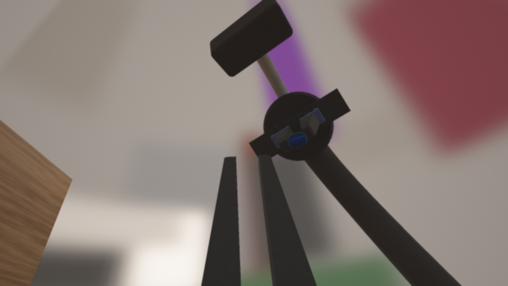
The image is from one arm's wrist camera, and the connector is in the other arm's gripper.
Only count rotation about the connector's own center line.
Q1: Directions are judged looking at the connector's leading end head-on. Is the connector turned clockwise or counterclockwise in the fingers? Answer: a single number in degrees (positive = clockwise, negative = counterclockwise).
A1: 10

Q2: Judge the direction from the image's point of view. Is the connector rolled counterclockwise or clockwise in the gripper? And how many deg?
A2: 10° clockwise

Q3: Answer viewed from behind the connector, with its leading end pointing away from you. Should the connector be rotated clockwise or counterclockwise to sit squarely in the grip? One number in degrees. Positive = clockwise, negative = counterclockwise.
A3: 10
